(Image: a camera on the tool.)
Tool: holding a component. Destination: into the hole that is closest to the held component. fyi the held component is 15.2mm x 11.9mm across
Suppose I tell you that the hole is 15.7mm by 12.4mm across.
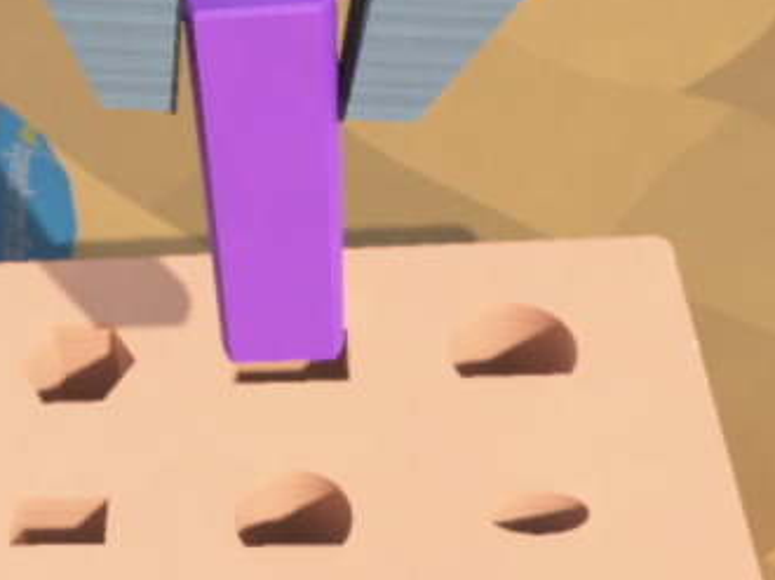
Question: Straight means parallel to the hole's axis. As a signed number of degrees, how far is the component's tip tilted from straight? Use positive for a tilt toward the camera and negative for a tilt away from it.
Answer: -3°

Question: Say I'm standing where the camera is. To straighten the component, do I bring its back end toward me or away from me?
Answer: Away

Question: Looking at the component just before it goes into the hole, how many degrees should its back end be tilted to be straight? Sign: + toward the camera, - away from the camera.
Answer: -3°

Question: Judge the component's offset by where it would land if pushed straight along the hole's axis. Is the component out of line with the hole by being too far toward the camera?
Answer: No

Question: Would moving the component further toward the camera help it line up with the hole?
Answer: Yes
